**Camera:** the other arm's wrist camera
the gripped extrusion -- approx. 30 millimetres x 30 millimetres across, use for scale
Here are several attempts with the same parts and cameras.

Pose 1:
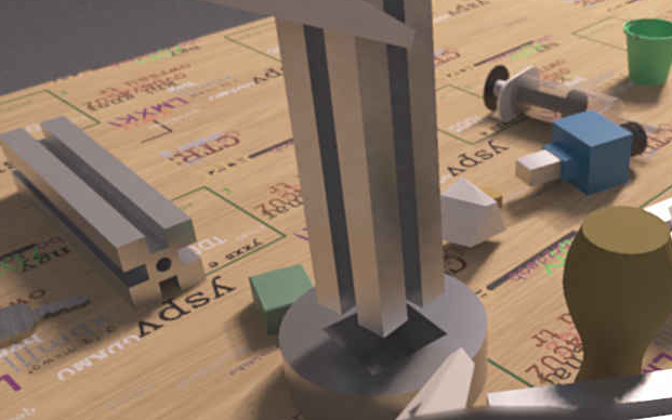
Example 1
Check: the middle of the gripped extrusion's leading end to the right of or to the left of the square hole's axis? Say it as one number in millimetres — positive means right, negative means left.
0
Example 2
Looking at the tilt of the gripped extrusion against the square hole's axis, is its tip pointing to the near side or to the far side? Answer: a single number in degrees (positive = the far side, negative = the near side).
0
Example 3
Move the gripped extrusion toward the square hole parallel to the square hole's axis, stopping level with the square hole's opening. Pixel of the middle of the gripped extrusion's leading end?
(384, 327)

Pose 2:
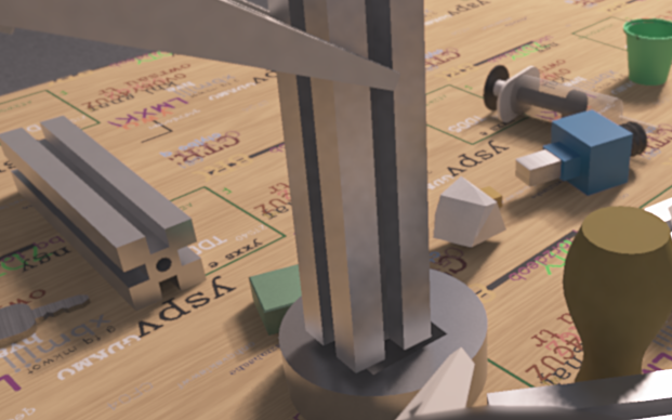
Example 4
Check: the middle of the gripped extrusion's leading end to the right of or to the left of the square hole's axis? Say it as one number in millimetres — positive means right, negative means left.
-6
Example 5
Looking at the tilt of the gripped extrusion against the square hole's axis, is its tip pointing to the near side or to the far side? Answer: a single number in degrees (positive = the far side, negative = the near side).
-3
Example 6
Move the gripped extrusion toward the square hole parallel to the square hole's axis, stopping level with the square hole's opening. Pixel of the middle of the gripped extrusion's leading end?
(369, 341)

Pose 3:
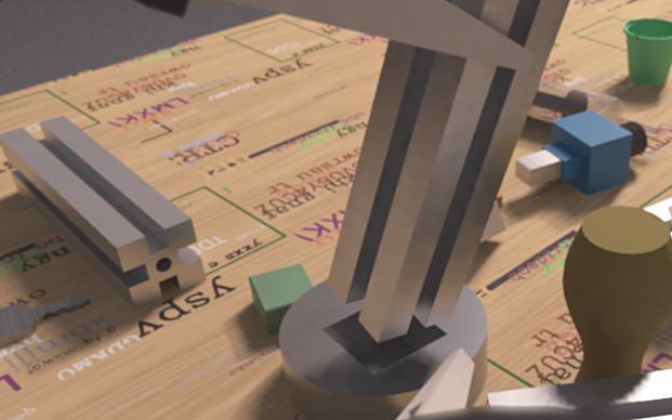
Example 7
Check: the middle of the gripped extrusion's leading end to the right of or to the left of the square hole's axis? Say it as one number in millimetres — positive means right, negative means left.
3
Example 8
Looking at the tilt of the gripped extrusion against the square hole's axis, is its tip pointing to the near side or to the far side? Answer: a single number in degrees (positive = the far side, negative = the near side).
4
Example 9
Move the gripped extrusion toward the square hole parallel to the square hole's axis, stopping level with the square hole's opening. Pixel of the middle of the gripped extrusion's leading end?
(393, 338)

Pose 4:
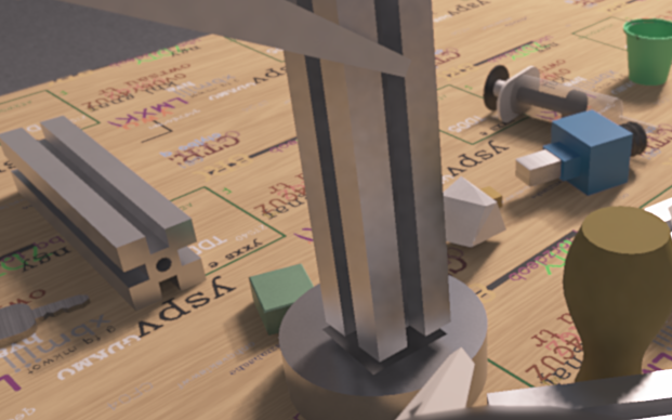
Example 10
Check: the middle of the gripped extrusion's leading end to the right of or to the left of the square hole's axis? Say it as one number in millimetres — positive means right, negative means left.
2
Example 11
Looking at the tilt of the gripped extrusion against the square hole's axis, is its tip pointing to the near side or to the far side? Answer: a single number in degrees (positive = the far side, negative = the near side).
-2
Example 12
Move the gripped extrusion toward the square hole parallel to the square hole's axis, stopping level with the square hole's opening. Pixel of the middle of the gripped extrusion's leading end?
(389, 335)

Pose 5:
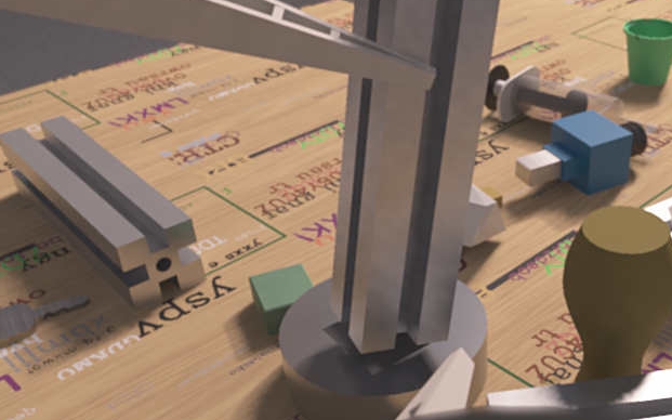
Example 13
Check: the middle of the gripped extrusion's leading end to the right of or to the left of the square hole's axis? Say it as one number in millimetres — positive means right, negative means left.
1
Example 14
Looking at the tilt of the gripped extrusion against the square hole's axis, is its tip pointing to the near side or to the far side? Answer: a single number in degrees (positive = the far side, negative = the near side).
-7
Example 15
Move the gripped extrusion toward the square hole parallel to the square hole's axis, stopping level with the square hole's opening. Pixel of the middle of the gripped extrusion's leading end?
(390, 343)

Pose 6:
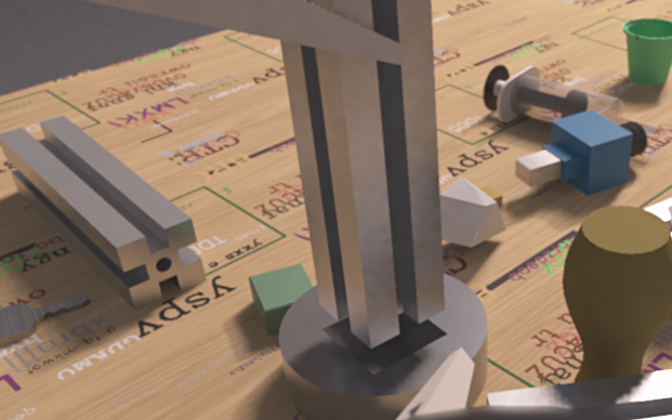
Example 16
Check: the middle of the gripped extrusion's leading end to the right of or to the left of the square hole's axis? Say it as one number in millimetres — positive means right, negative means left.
0
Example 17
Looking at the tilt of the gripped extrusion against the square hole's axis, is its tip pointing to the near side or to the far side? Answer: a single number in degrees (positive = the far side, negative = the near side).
0
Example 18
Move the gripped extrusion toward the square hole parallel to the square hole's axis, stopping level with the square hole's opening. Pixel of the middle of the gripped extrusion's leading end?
(384, 331)

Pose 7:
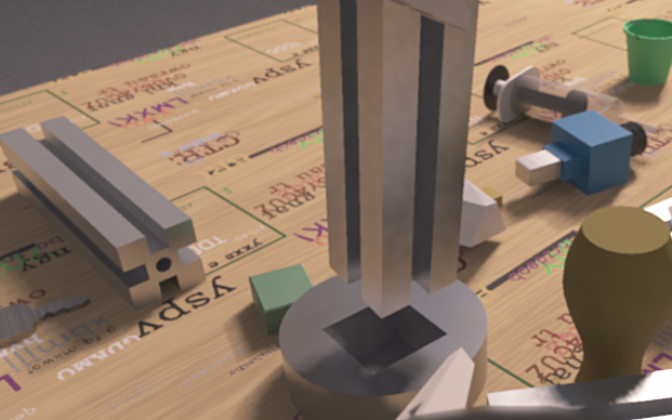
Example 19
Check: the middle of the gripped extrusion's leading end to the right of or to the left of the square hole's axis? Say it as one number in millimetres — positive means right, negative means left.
4
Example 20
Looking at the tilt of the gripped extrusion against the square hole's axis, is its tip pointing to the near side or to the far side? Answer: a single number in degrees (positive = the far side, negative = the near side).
7
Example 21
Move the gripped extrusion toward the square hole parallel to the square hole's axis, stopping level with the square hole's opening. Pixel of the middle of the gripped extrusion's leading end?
(397, 324)

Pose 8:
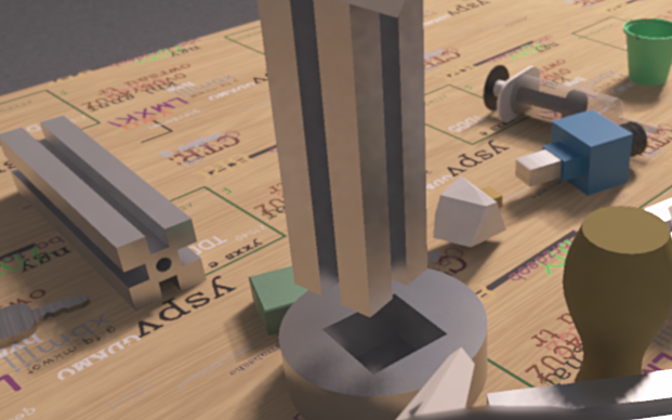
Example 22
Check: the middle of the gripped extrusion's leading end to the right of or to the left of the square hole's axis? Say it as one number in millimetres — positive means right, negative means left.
-5
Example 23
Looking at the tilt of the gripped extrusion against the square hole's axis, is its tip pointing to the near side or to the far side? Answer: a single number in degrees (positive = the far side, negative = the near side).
1
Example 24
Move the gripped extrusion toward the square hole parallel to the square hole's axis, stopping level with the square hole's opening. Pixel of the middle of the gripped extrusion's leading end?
(369, 340)
